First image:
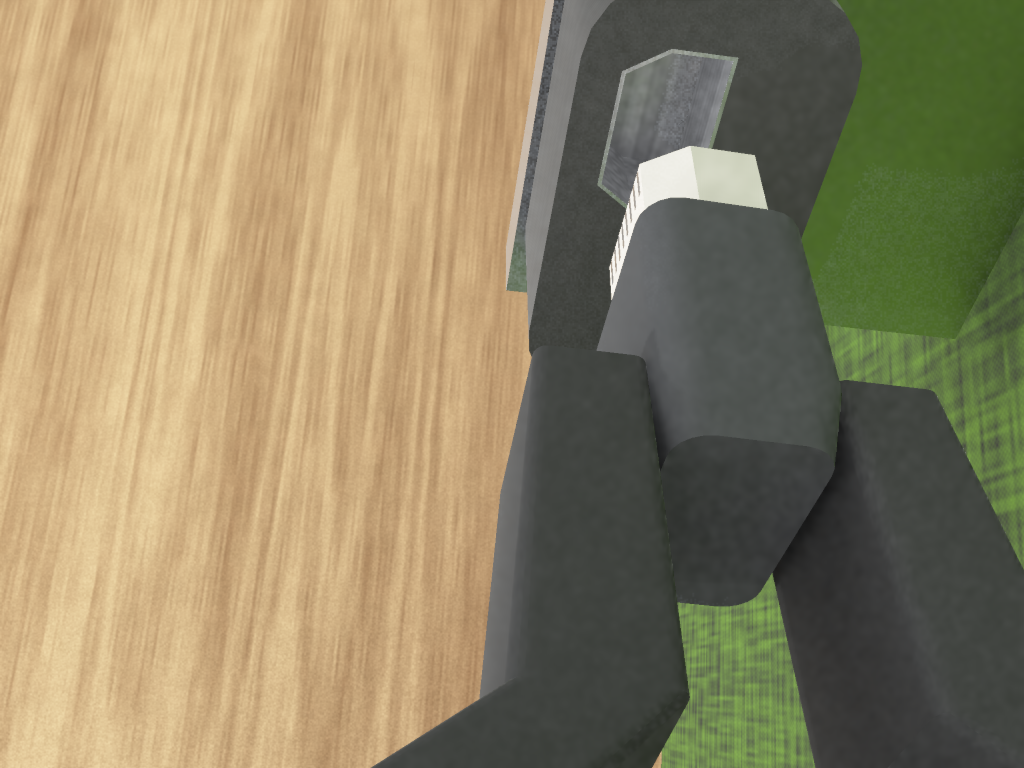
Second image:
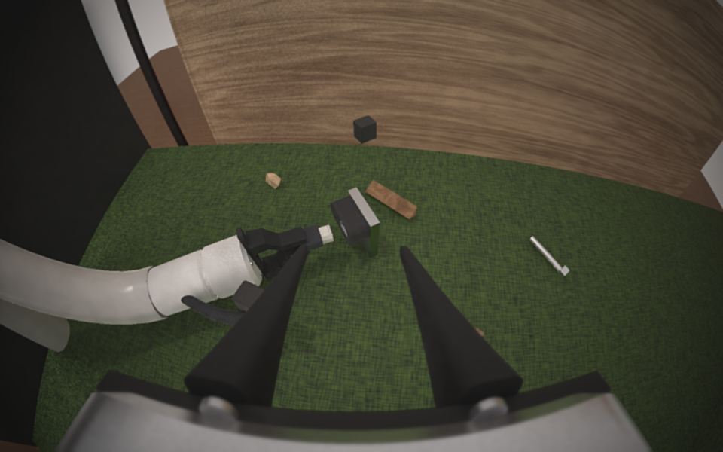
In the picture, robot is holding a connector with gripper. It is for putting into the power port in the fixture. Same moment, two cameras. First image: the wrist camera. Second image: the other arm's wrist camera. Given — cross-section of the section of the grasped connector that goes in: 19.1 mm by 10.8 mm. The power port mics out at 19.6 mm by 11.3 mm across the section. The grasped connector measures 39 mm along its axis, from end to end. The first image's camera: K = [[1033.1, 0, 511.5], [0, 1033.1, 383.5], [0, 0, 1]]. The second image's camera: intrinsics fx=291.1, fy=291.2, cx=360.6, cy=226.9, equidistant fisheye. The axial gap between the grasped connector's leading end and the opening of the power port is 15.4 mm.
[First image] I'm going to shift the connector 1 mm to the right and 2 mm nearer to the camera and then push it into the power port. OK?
Not yet. Tilt the connector's back end 3 degrees to the right and 5 degrees nearer to the camera, pivoting on its leading end. Then make that move, and push it straight in.
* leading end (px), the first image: x=674, y=223
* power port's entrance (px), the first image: x=661, y=136
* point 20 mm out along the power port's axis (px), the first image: x=685, y=231
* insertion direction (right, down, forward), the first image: [-0.01, -0.65, 0.76]
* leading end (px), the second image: x=330, y=231
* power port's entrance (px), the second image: x=343, y=228
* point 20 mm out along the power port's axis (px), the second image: x=328, y=234
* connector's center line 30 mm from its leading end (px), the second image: x=306, y=239
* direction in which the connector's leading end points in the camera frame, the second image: [0.94, -0.28, 0.19]
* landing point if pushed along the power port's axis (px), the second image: x=342, y=226
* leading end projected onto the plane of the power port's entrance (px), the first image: x=657, y=151
